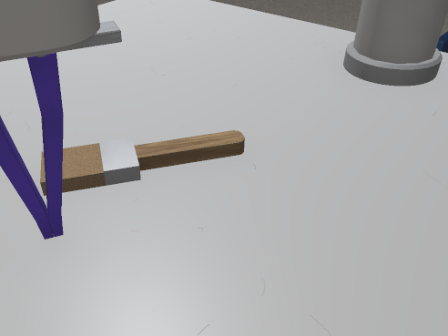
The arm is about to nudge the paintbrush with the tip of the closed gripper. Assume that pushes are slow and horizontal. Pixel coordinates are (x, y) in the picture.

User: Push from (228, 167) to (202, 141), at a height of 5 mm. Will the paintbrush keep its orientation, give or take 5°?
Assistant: No.
